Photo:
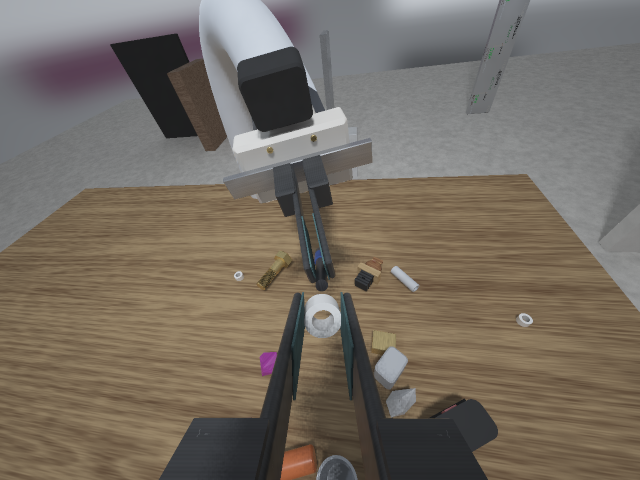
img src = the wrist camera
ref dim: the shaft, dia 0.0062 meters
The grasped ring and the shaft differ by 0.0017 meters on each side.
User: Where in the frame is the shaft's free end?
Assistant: [321, 285]
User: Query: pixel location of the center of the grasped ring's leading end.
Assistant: [321, 310]
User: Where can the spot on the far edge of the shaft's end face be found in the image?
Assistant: [321, 291]
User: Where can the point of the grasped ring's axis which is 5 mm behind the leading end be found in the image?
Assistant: [322, 315]
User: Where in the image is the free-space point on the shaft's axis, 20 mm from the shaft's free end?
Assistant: [322, 303]
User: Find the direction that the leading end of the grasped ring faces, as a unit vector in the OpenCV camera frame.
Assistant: [-0.06, -0.16, 0.99]
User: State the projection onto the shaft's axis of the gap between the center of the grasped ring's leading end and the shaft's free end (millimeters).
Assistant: 7.3 mm
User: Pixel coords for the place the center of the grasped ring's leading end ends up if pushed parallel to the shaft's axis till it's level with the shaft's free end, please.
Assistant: [321, 303]
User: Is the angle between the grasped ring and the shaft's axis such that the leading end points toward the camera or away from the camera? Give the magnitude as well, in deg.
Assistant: Away, 1°
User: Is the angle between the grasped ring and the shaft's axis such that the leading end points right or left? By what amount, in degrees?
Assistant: Left, 3°
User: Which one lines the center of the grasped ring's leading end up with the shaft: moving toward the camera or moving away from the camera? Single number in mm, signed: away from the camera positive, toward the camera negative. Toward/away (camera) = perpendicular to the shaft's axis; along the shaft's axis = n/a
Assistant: -9.3
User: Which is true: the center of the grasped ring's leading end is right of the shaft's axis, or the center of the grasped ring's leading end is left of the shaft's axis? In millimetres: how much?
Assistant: Left, 0.5 mm
